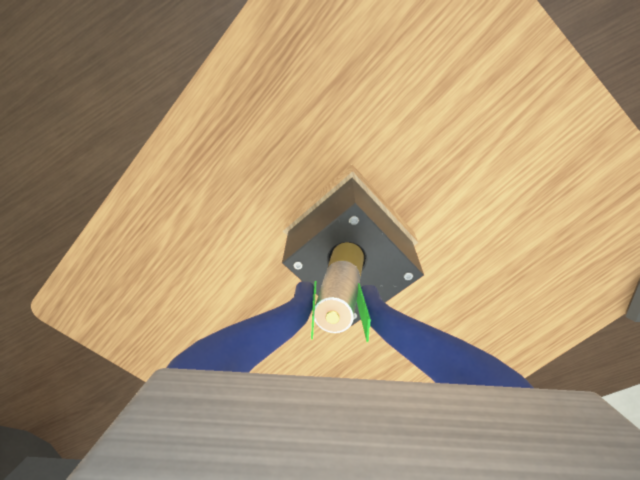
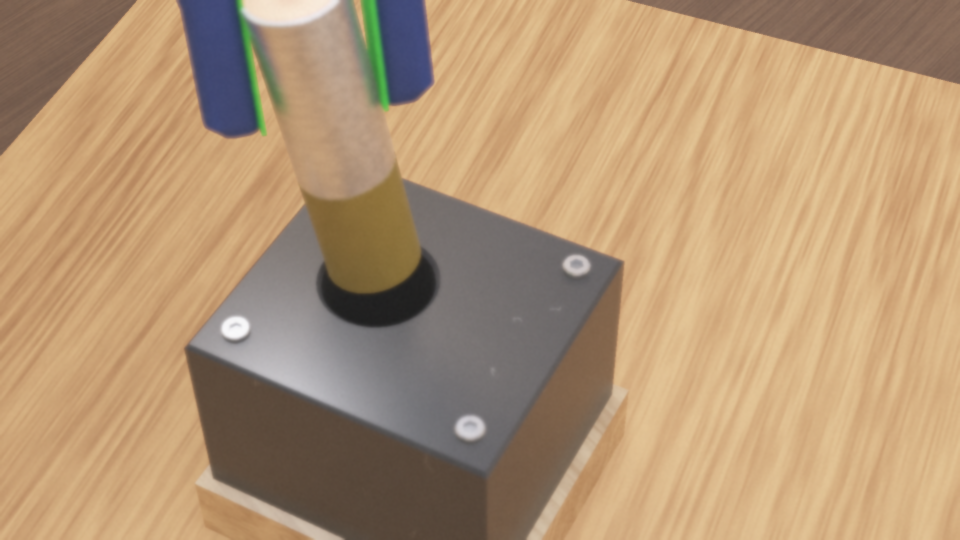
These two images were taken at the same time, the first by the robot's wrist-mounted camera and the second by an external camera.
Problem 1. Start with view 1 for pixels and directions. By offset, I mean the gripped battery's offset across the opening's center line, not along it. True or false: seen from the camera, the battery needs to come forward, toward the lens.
False
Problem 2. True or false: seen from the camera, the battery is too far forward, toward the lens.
True
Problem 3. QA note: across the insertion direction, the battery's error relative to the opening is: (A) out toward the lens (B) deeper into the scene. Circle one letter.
A
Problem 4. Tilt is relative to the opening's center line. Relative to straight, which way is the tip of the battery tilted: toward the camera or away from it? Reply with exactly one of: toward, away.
away
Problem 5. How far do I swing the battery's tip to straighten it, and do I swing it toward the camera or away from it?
6°, toward the camera
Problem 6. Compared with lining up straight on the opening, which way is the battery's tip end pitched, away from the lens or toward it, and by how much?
Away from the lens, 6°
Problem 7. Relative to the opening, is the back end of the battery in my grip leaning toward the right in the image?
No
